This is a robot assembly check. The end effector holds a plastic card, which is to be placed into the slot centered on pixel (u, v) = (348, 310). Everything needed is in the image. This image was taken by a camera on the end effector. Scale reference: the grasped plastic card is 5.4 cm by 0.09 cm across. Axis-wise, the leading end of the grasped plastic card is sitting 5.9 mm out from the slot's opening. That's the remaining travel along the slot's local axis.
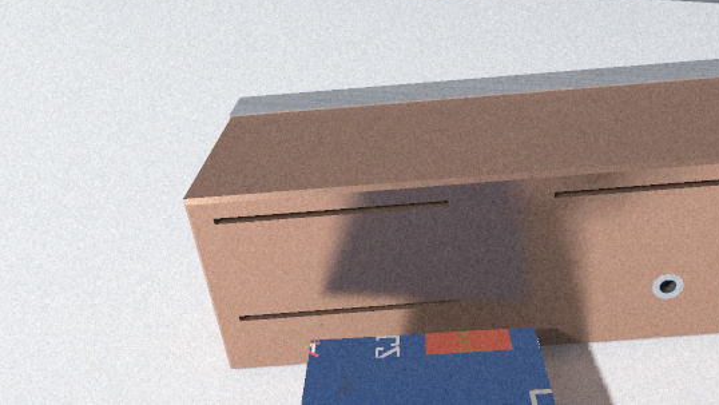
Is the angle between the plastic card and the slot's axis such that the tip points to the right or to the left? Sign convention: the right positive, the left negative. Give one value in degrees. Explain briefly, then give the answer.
Tip at (424, 334)
10 mm back along its center line: (425, 367)
If it were straight, that would be at (423, 368)
The difference has a component of 2.5 px to the right
At about 4.38 px/mm, that's 2.5 / 4.38 = 0.6 mm
Its back end leans asin(0.6 / 10) = 3° that way, so its tip points to the left
Final answer: -3

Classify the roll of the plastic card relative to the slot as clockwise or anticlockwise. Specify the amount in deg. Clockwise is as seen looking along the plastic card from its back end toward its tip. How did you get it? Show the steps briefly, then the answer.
Across its tip, its midline runs from (316, 340) to (528, 328)
Matched to the slot, that would run from (317, 347) to (528, 321)
So it's rolled about 5° clockwise
Final answer: clockwise, 5°

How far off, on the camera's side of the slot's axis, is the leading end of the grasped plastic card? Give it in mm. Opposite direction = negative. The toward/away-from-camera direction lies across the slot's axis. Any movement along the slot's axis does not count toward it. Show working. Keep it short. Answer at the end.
Tip at (424, 334), slot at (348, 310)
Gap along the axis ≈ 5.9 mm
Pushed straight in, it lands at (424, 316)
Its miss has a component of 0.3 px further from the camera
Scale that way ≈ 3.09 px/mm
Offset = 0.3 / 3.09 = 0.1 mm
Final answer: -0.1

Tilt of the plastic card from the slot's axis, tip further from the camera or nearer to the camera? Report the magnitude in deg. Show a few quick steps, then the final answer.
Tip at (424, 334)
10 mm back along its center line: (425, 367)
If it were straight, that would be at (423, 368)
The difference has a component of 1.8 px nearer to the camera
At about 3.25 px/mm, that's 1.8 / 3.25 = 0.6 mm
Its back end leans asin(0.6 / 10) = 3° that way, so its tip points further from the camera
Final answer: further, 3°

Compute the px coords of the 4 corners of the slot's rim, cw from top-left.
(241, 316), (455, 299), (455, 305), (242, 321)

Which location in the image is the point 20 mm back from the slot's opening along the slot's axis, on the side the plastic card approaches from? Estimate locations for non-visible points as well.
(337, 378)
